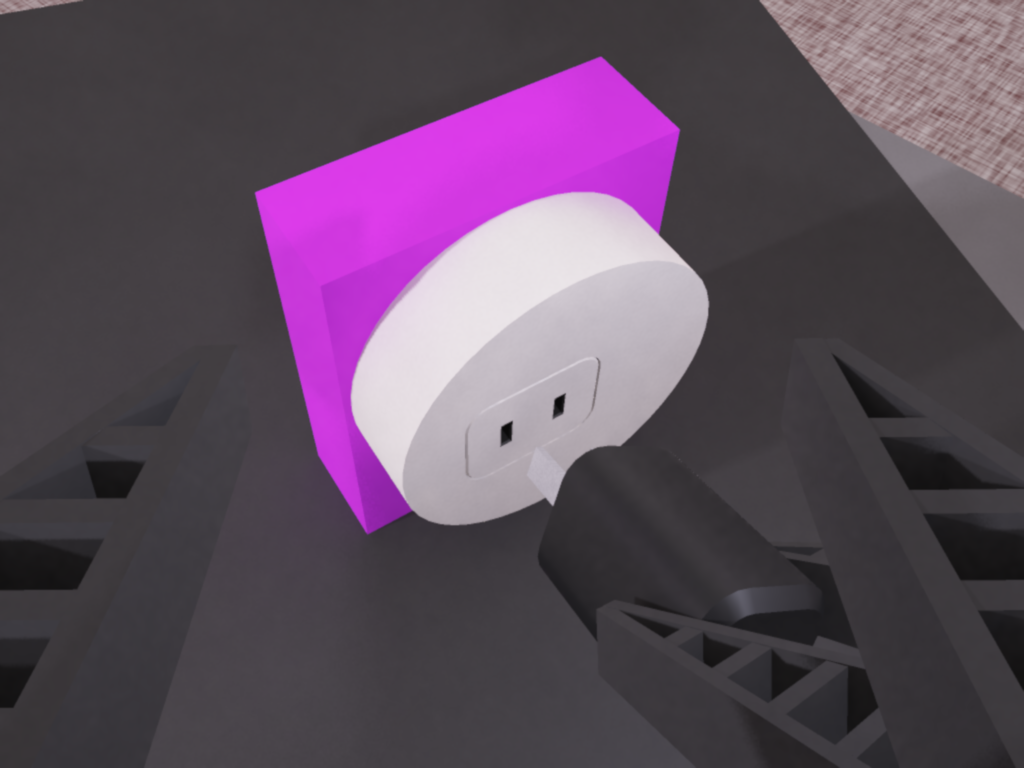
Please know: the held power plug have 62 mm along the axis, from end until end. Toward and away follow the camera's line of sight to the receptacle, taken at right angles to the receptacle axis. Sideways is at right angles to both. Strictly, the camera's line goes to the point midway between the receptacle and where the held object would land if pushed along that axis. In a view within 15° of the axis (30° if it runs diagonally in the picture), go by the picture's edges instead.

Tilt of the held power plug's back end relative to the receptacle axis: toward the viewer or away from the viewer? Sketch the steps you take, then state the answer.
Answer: If it were straight, the held power plug would be seen about 66° from end-on
It's seen about 44° from end-on
Its back end leans 66 - 44 = 22° toward the viewer, so its tip points away from the viewer
Answer: Toward

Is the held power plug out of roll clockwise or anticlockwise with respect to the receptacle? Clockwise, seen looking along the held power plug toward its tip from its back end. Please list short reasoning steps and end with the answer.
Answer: Across its tip, its midline runs from [556, 474] to [566, 446]
Matched to the receptacle, that would run from [563, 472] to [559, 448]
So it's rolled about 28° clockwise
Answer: Clockwise

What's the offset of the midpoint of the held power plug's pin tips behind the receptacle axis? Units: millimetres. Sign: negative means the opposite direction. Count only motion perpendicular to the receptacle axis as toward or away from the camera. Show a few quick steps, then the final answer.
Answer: Tip at [561, 460], receptacle at [533, 420]
Gap along the axis ≈ 11.2 mm
Pushed straight in, it lands at [530, 420]
Its miss has a component of 1.6 px toward the viewer
Scale that way ≈ 2.21 px/mm
Offset = 1.6 / 2.21 = 0.7 mm
Answer: -0.7

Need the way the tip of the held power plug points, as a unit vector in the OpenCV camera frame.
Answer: [-0.43, -0.46, 0.78]

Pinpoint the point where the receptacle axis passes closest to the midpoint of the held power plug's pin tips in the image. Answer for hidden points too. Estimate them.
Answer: [564, 460]

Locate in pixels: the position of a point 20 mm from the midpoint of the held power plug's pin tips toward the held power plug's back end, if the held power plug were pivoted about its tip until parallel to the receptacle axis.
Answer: [621, 538]
